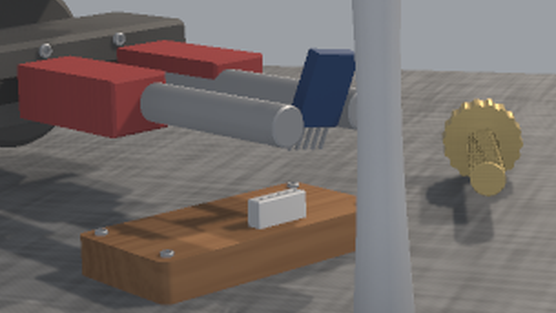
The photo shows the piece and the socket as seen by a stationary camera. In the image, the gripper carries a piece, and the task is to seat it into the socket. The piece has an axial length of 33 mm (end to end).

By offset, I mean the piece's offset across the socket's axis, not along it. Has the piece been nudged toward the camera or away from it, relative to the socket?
Away from it
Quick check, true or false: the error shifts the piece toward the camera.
False
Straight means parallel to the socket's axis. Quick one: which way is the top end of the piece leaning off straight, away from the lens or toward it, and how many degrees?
Toward the lens, 6°
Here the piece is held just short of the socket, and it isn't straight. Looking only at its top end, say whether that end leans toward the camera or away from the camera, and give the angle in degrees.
Toward the camera, 6°
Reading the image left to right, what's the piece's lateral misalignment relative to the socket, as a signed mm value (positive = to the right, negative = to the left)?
+9.1 mm
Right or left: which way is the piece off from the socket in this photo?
It's off to the right.
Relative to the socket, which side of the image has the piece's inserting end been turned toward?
Left
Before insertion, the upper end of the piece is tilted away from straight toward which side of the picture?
Right
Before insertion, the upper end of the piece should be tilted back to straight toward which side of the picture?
Left
